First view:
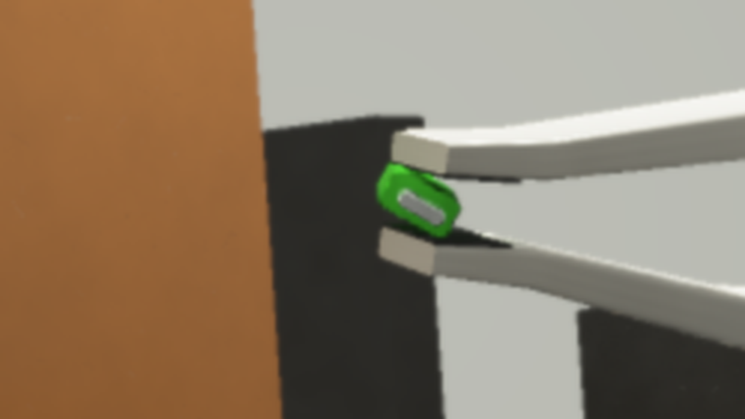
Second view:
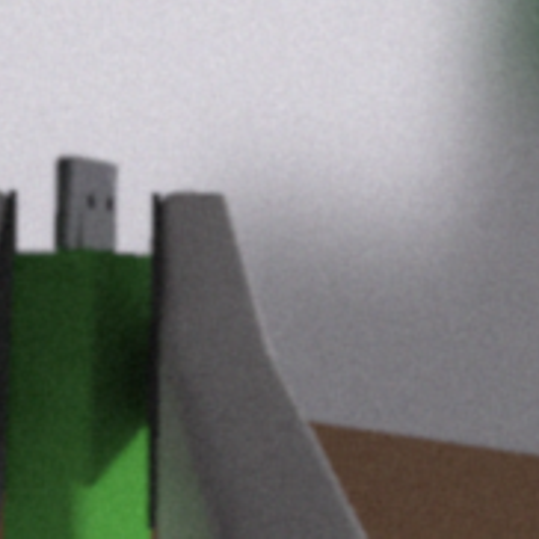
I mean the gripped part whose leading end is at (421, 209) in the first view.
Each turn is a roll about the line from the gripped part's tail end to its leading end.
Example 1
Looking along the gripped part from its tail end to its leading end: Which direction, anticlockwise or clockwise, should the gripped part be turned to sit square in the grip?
clockwise
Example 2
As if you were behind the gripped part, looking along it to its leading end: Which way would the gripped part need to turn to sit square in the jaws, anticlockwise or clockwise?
clockwise
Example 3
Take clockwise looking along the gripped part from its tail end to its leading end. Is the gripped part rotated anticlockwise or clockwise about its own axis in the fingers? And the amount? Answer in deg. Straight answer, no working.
anticlockwise, 22.8 deg
